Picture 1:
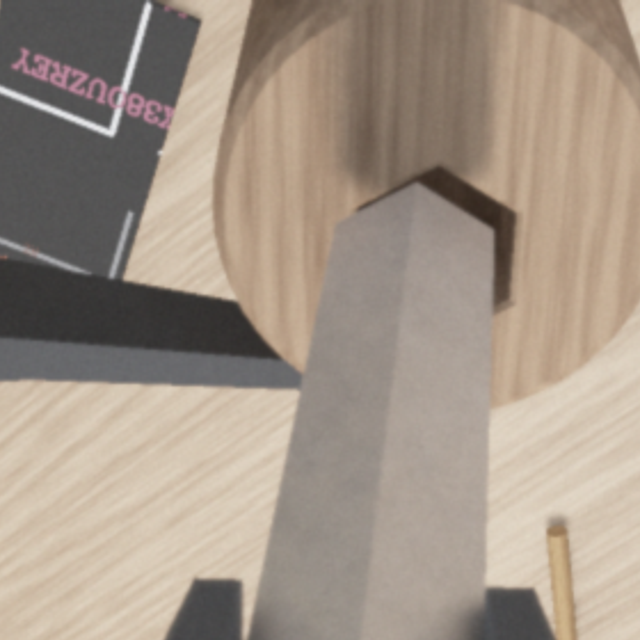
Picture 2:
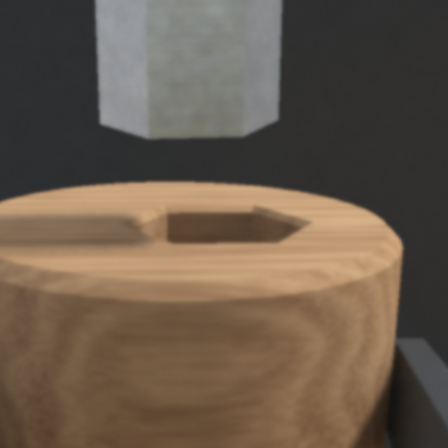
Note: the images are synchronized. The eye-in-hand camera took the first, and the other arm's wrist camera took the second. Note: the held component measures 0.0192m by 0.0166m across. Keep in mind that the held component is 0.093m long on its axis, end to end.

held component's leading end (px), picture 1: [412, 270]
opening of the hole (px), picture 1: [434, 256]
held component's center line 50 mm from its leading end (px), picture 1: [385, 504]
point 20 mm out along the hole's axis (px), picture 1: [437, 334]
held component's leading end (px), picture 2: [189, 121]
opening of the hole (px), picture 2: [216, 223]
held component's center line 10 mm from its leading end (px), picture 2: [189, 23]
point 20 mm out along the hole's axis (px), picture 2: [220, 39]
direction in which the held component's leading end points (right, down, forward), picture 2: [0.01, 0.90, 0.44]
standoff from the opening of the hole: 11.7 mm
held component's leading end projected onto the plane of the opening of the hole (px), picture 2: [188, 228]
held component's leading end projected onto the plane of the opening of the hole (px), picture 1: [412, 226]

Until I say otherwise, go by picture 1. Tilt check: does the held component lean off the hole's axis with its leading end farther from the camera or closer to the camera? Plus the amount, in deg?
farther, 1°

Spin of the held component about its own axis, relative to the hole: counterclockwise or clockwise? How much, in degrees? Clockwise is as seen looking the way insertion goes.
0°

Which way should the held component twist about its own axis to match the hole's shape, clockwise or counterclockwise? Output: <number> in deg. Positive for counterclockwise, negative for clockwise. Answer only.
0

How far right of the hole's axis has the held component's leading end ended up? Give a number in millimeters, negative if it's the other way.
-2.4

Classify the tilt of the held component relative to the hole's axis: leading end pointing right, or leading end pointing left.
right

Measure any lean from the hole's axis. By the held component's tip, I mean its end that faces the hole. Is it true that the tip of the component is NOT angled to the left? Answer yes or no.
yes

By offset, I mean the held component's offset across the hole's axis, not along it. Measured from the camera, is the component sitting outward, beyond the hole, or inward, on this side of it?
Inward

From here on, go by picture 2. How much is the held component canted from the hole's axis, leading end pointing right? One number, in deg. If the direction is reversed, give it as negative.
1
